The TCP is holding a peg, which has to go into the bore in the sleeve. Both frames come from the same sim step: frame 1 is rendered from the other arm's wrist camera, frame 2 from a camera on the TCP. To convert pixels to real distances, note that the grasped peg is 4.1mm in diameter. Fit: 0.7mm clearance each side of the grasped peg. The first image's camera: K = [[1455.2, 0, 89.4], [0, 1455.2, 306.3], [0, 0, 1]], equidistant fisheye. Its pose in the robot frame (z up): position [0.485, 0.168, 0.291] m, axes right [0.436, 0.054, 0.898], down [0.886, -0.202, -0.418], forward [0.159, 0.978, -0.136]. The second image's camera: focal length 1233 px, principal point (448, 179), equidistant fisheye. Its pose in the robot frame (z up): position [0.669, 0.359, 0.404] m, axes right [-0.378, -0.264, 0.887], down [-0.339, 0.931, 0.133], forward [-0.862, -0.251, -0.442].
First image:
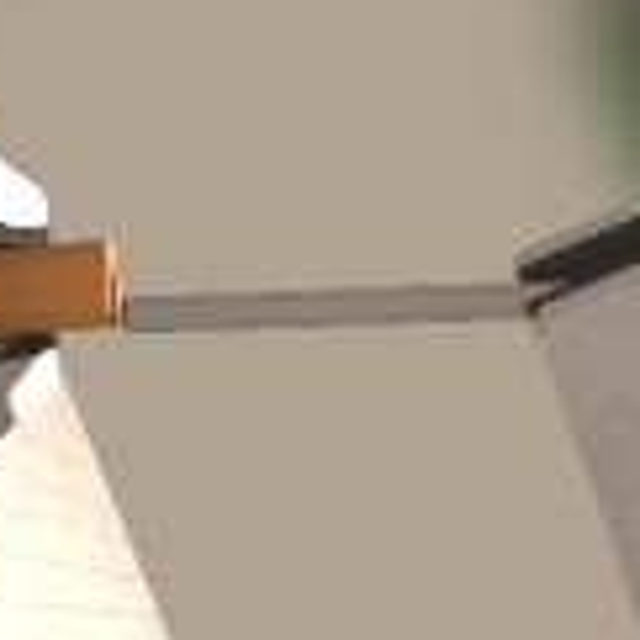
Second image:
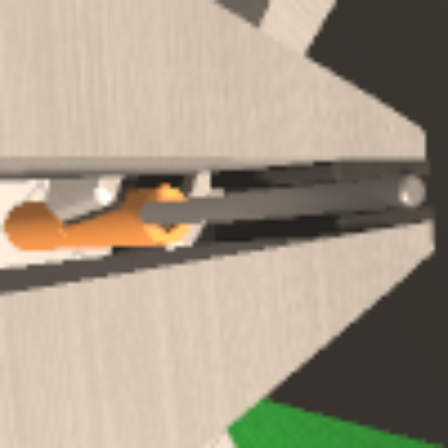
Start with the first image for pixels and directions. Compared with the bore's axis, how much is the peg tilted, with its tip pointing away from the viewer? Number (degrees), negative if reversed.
-1
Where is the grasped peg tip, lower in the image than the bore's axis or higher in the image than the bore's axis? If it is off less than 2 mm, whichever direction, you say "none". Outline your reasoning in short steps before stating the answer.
Tip at (123, 315), bore at (112, 283)
Gap along the axis ≈ 0.7 mm
Pushed straight in, it lands at (117, 315)
Its miss has a component of 32.8 px toward the bottom of the picture
Scale that way ≈ 8.98 px/mm
Offset = 32.8 / 8.98 = 3.7 mm
=> Lower
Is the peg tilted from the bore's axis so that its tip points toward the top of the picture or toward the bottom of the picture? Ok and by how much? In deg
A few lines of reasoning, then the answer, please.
Tip at (123, 315)
30 mm back along its center line: (391, 305)
If it were straight, that would be at (391, 295)
The difference has a component of 10.9 px toward the bottom of the picture
At about 9.04 px/mm, that's 10.9 / 9.04 = 1.2 mm
Its tail end leans asin(1.2 / 30) = 2° that way, so its tip points toward the top of the picture
=> Up, 2°
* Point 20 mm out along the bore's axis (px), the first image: (292, 269)
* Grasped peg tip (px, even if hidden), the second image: (148, 214)
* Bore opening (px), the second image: (167, 215)
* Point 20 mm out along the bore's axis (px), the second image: (237, 209)
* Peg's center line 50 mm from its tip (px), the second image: (336, 197)
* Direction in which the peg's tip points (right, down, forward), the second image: [-0.69, 0.07, 0.72]
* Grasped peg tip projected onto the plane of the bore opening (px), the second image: (146, 214)
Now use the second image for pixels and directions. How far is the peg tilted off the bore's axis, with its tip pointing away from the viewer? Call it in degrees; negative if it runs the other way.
3
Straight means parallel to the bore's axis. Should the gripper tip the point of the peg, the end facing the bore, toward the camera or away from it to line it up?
Toward the camera
